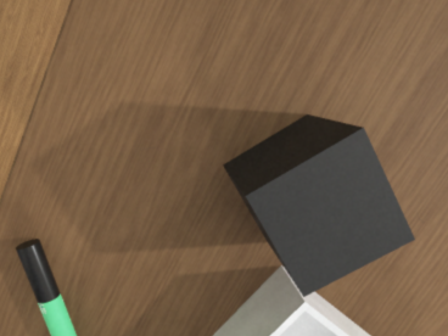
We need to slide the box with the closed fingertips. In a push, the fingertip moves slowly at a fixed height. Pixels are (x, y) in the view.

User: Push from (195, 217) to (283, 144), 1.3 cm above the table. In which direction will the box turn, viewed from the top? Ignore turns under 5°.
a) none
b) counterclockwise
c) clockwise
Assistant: c
